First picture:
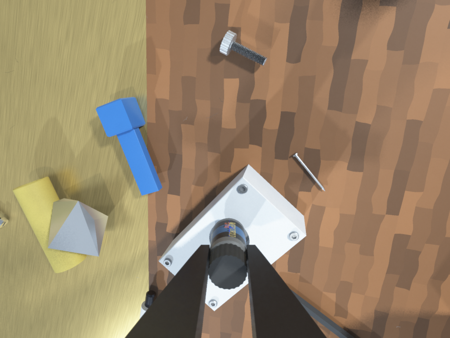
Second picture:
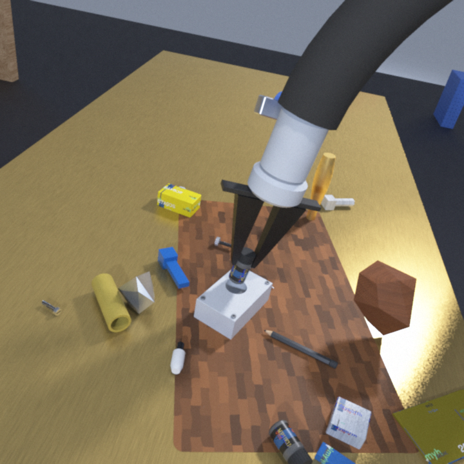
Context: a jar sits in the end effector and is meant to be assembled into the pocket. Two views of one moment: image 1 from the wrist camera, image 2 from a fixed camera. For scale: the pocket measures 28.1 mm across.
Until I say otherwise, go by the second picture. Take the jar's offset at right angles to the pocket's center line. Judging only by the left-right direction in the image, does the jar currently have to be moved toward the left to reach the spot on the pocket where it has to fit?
No
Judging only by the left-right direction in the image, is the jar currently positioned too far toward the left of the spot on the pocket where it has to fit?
Yes
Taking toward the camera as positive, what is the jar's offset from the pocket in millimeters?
-8.1 mm
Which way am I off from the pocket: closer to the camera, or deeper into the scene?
Deeper into the scene.
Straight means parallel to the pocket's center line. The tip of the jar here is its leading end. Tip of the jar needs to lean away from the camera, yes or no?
Yes
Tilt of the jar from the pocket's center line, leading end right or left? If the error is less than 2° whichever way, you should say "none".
left
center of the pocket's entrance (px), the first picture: (229, 239)
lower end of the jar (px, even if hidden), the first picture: (228, 231)
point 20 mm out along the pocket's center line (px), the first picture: (223, 255)
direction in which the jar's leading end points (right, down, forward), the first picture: [0.02, -0.27, 0.96]
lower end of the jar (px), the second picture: (236, 279)
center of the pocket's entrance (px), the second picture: (236, 286)
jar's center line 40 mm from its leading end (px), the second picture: (246, 255)
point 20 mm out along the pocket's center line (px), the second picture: (238, 274)
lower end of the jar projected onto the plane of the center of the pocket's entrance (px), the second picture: (235, 282)
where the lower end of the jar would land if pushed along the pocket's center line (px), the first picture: (229, 228)
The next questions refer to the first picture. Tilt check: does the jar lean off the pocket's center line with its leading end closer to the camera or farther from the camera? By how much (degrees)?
farther, 4°
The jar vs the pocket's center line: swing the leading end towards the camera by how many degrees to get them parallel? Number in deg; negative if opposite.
4
